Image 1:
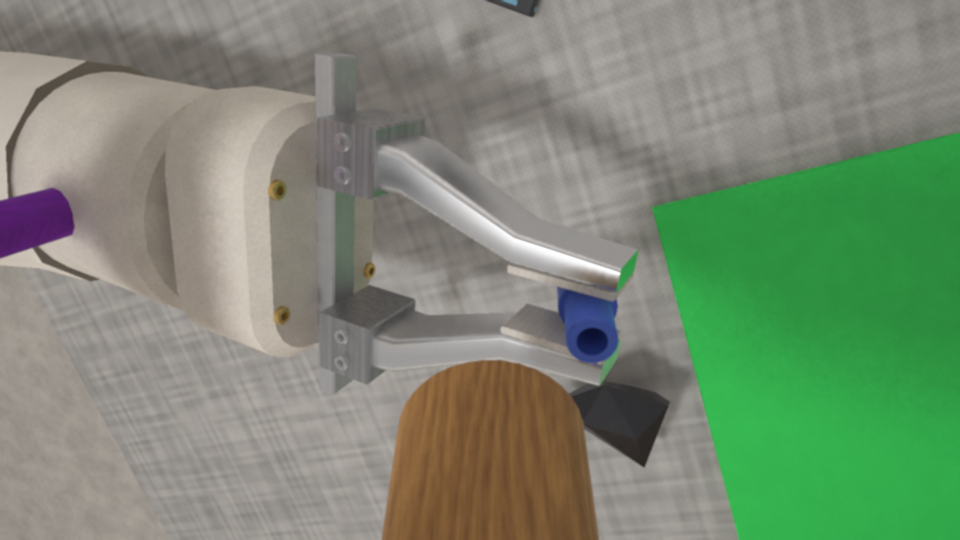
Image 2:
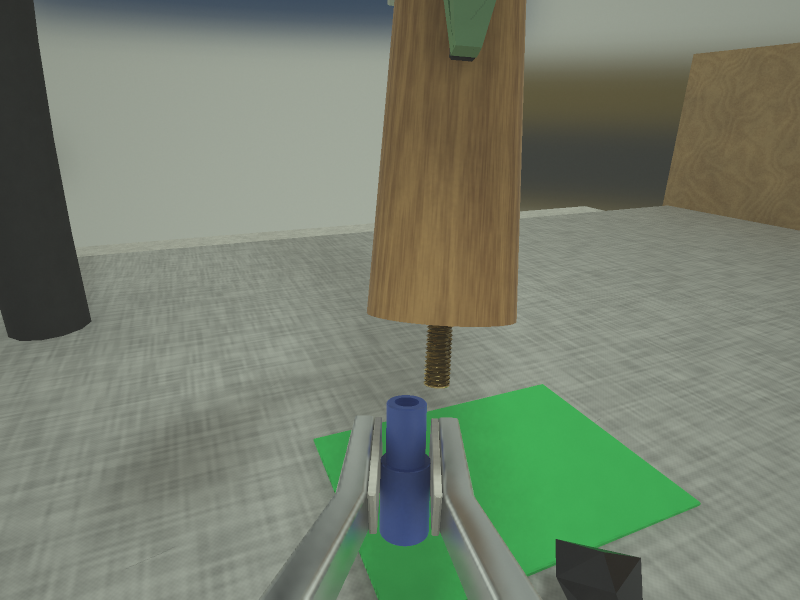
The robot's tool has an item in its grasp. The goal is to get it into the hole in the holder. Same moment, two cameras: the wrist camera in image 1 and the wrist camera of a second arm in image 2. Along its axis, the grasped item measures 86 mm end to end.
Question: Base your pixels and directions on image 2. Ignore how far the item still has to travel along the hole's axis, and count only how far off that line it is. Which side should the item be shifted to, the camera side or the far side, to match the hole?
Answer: The far side, 19 mm.

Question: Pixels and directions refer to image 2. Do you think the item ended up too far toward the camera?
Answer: Yes

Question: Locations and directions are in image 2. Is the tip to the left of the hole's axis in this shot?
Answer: no

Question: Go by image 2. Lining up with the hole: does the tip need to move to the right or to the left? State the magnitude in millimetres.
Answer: left, 7 mm

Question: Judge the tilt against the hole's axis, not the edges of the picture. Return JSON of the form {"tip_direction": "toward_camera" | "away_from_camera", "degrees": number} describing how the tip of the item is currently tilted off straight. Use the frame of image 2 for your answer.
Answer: {"tip_direction": "toward_camera", "degrees": 5}

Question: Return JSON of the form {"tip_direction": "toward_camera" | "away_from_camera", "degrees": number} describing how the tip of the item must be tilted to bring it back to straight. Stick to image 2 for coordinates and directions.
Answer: {"tip_direction": "away_from_camera", "degrees": 5}

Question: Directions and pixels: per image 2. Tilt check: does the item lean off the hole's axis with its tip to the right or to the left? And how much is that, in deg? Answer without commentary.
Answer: left, 2 degrees

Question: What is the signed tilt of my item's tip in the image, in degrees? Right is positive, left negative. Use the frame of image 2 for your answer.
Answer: -2°
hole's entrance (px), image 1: [592, 341]
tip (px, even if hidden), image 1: [491, 387]
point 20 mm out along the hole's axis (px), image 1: [599, 395]
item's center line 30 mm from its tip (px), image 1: [490, 500]
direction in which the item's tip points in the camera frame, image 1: [0.02, -0.41, 0.91]
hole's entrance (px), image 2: [406, 401]
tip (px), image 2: [436, 385]
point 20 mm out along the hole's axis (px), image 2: [408, 328]
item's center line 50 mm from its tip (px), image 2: [450, 156]
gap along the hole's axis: 12 mm
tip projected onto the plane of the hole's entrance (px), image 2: [435, 434]
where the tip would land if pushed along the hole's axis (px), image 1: [495, 357]

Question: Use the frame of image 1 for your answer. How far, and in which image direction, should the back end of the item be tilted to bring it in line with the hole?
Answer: 4° to the left

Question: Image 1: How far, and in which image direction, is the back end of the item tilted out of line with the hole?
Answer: 4° to the right

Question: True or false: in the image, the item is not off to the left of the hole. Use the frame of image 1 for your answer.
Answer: False

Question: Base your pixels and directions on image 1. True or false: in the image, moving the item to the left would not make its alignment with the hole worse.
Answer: False
